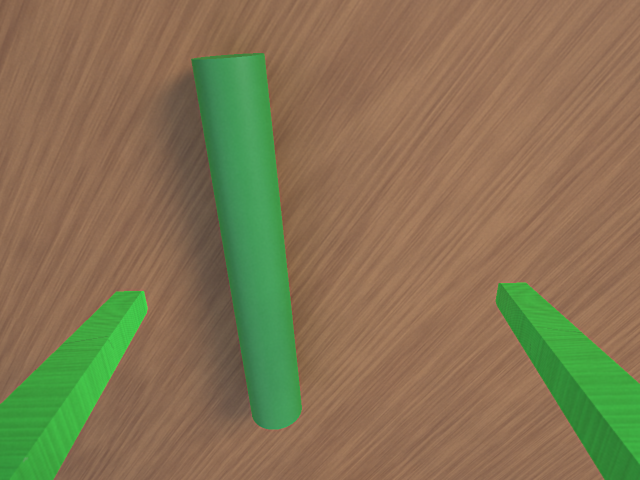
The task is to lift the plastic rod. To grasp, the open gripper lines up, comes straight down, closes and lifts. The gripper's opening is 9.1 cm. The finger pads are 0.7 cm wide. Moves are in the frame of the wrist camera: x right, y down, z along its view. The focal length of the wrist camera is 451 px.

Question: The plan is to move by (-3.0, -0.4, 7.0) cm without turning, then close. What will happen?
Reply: It's held firmly, and lifts cleanly.
